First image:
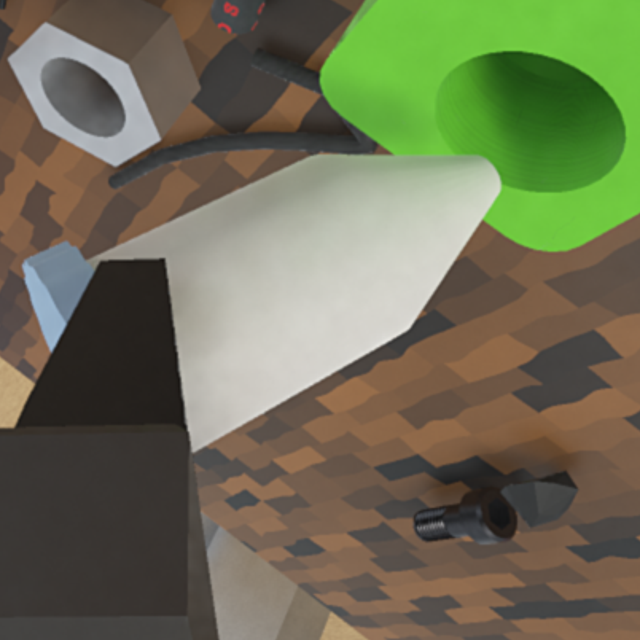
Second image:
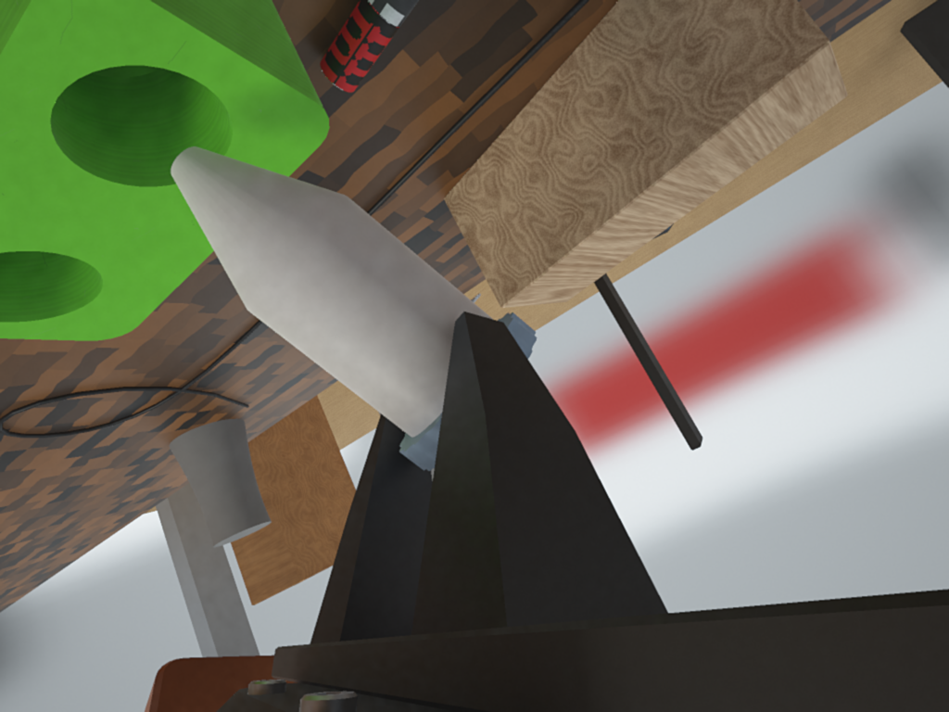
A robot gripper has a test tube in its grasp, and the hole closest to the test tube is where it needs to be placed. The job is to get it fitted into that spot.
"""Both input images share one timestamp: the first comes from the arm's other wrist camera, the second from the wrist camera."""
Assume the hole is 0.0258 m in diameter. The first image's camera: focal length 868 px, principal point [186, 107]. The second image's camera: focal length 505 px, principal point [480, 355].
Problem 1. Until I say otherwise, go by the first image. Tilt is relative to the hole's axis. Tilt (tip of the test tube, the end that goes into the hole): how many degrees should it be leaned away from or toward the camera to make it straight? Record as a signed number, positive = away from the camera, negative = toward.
2°
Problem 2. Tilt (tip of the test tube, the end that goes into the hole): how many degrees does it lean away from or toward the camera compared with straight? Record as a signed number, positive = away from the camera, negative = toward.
-2°
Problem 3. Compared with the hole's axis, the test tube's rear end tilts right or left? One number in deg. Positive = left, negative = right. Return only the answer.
32
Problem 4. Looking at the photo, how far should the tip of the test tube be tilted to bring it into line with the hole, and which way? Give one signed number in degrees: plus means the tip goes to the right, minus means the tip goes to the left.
-32°
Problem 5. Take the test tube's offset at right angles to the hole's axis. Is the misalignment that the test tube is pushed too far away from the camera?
Yes
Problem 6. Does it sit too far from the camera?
Yes.
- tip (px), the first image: [483, 176]
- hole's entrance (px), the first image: [524, 125]
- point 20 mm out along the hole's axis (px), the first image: [487, 225]
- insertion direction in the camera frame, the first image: [0.48, -0.62, 0.62]
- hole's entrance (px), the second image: [150, 133]
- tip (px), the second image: [186, 162]
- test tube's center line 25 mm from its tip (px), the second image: [312, 264]
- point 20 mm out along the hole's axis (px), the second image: [187, 231]
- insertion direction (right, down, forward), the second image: [-0.44, -0.87, 0.22]
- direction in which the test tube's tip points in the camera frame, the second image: [-0.76, -0.63, -0.14]
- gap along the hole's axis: 9 mm
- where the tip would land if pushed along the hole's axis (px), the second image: [169, 120]
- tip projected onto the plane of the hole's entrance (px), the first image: [500, 134]
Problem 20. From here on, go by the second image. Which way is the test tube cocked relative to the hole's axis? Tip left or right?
left
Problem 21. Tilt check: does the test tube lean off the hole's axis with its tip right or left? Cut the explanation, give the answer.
left
